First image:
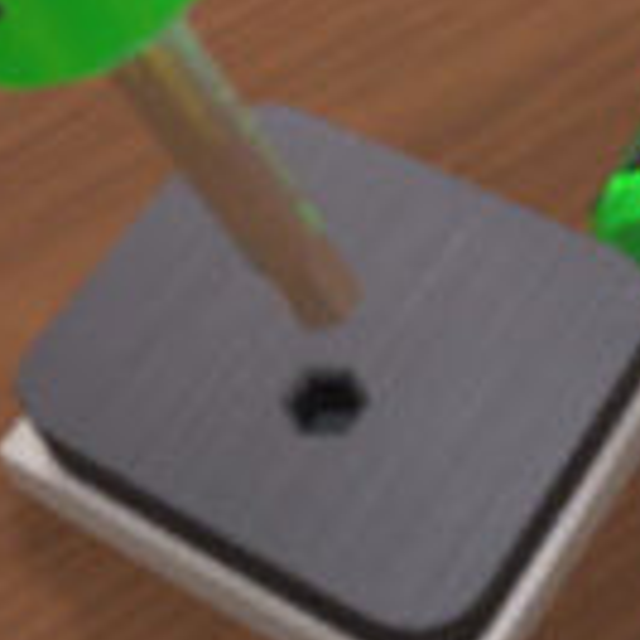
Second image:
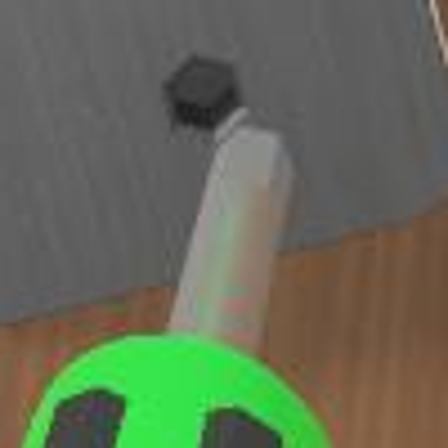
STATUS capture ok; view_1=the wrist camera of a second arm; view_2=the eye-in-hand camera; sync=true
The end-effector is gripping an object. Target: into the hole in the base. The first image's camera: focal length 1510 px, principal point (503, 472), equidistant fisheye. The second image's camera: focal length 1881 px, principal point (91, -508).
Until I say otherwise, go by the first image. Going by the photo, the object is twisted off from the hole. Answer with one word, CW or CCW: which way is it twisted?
CCW
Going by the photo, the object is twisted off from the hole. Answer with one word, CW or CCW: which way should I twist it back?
CW
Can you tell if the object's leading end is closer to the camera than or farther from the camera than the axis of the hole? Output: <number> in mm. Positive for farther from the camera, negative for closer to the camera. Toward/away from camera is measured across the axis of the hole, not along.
-2.5
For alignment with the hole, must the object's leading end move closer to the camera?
no
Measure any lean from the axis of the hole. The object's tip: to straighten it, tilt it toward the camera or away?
Away, by 5°.
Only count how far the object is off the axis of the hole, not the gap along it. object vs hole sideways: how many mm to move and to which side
2.7 mm, left
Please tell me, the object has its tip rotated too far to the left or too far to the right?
Too far to the right.
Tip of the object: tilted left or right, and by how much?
Right by 15°
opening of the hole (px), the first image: (325, 400)
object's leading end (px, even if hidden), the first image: (328, 303)
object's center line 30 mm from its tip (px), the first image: (179, 95)
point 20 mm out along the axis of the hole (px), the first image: (296, 293)
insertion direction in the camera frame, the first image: [0.04, 0.46, 0.89]
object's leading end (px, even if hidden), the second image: (254, 158)
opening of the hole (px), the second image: (205, 99)
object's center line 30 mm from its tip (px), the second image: (209, 353)
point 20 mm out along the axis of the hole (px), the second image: (217, 167)
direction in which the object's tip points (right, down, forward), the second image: [0.20, -0.18, 0.96]
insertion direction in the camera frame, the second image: [0.00, 0.00, 1.00]
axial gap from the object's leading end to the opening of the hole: 20.7 mm
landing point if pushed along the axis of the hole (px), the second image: (237, 89)
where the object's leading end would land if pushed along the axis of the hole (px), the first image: (354, 414)
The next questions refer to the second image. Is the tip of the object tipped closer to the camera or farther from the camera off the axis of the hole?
closer
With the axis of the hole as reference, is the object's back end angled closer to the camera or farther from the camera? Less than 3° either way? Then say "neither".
farther
